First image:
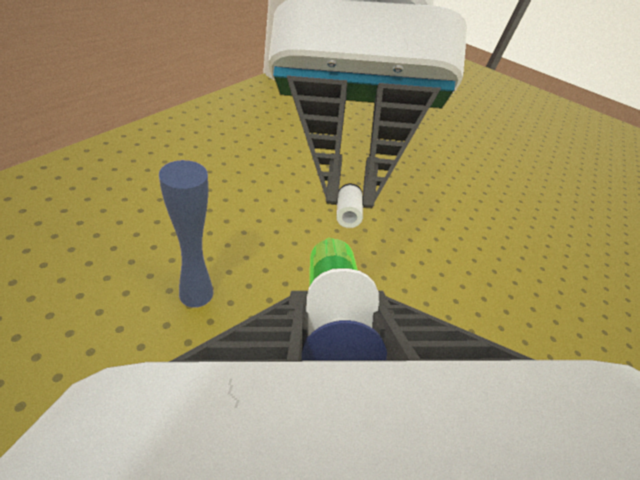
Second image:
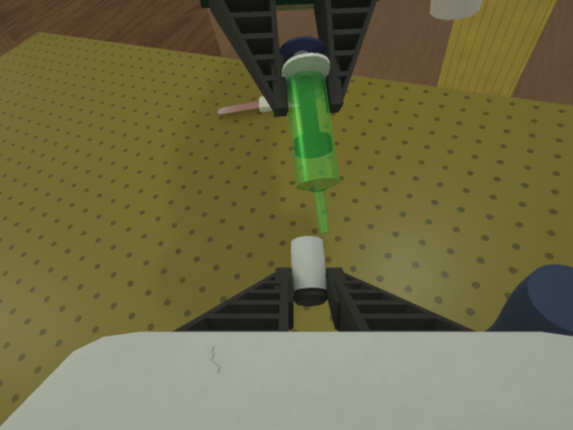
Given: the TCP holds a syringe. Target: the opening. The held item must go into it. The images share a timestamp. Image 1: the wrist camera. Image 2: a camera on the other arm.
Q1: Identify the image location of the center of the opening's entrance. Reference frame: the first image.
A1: (349, 217)

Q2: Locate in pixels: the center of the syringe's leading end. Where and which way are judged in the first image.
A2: (329, 241)

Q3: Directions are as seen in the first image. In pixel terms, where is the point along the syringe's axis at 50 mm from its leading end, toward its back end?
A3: (335, 287)

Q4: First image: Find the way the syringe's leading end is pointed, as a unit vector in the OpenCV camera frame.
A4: [-0.02, -0.36, 0.93]

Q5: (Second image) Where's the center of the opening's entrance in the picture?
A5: (306, 242)

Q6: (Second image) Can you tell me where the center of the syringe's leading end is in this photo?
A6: (324, 232)

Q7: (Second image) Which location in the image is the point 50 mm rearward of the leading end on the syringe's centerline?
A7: (311, 130)

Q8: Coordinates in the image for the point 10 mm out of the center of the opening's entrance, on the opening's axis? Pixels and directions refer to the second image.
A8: (305, 221)

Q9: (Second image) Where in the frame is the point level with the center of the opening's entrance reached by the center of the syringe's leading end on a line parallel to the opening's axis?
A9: (326, 250)

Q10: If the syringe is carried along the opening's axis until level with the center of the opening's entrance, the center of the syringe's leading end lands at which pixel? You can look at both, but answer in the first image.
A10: (330, 230)

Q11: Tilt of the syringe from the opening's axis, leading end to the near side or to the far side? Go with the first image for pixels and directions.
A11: far side

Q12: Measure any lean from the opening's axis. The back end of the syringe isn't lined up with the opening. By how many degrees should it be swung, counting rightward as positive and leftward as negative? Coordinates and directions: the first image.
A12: -5°

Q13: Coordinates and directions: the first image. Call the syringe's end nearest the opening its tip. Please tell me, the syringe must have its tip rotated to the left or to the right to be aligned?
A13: To the right.

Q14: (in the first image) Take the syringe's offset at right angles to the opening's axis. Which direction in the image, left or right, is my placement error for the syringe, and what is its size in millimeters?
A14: Left, 9.5 mm

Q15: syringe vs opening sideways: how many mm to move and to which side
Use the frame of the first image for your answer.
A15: 9.5 mm, right

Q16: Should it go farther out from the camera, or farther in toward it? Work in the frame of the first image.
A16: Farther in toward the camera, 9.5 mm.

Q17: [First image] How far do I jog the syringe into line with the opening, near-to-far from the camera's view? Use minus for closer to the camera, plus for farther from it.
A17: -9.5 mm

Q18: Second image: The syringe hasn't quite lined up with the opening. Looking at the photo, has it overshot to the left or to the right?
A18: It has overshot to the right.

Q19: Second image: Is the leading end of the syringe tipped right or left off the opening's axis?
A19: right
